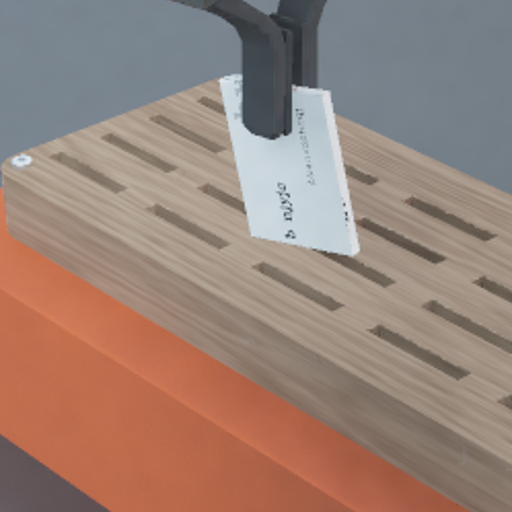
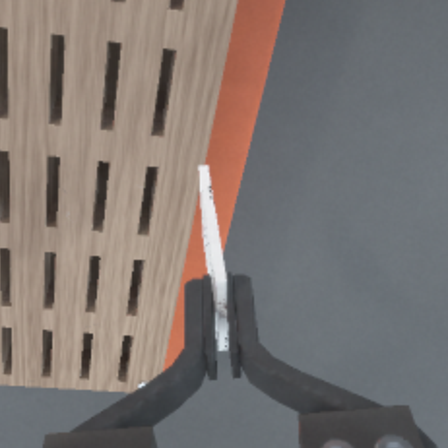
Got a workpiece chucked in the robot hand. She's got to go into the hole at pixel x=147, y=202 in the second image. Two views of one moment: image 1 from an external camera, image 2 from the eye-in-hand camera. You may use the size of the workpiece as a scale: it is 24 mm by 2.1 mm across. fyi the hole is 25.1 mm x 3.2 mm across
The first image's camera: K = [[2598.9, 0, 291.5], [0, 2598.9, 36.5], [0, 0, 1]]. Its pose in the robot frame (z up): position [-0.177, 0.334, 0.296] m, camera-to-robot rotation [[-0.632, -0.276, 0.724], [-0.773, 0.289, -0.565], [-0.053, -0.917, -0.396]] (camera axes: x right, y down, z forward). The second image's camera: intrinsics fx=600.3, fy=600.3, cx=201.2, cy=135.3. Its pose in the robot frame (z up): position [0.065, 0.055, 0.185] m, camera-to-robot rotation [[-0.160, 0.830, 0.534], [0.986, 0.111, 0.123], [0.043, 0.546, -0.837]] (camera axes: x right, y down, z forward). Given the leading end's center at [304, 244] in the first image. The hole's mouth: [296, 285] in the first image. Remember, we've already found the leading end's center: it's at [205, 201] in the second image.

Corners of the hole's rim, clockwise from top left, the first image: [250, 266], [262, 260], [345, 305], [332, 310]
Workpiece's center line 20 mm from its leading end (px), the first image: [285, 145]
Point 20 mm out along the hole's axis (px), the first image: [291, 193]
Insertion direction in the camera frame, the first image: [0.05, 0.92, 0.40]
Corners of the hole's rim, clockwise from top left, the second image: [147, 166], [158, 167], [148, 236], [137, 235]
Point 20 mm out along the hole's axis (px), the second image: [145, 253]
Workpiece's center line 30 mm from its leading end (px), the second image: [221, 309]
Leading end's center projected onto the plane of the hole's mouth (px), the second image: [201, 152]
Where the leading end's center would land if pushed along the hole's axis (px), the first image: [310, 343]
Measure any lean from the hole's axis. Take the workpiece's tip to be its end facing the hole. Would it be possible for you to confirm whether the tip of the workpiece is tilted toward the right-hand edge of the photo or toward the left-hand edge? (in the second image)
It is tilted toward the left-hand edge.
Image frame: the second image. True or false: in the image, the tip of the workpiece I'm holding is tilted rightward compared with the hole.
False
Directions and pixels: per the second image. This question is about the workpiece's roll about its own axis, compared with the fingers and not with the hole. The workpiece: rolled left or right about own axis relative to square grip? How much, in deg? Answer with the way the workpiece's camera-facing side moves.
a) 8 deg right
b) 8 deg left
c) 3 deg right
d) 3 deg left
c
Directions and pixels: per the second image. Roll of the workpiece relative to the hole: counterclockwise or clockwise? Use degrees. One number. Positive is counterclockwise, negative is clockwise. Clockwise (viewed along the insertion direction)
12
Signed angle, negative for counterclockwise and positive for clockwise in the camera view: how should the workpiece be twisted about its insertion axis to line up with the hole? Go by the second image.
12°
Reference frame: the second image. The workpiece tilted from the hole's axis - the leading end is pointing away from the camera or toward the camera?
Toward
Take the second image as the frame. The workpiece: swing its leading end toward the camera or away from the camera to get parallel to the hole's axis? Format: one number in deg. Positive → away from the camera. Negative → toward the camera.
7
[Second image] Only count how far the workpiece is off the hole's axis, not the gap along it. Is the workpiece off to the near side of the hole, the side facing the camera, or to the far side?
near
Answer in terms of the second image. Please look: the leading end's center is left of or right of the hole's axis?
Right
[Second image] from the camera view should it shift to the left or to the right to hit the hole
to the left
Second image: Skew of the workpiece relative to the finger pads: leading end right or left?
Left
